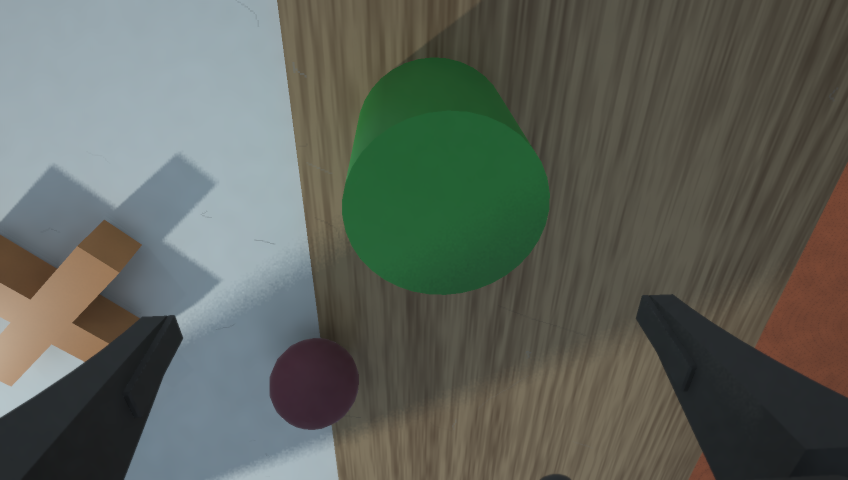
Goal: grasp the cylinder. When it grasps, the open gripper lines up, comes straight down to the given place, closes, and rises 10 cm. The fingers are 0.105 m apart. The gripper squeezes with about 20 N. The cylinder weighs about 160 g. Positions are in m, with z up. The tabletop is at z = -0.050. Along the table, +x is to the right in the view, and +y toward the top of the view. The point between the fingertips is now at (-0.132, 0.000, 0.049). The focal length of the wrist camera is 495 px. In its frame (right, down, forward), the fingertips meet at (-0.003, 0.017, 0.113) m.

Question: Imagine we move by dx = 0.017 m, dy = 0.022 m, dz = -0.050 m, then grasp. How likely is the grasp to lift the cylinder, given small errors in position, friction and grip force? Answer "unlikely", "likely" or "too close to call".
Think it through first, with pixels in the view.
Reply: Open fingertips: (285, 150) and (642, 138)
Their height above the table: 0.049 m
Way in: clear.
The fingers overlap it by 0.013 m from their tips.
Width at the pads: 0.053 m
Once gripped, the pads press on it about 20° from head-on.
Weight: about 160 g
Center of mass: (438, 168), 0.015 m horizontally from the middle of where it's gripped
The pads can hold that.
Answer: likely
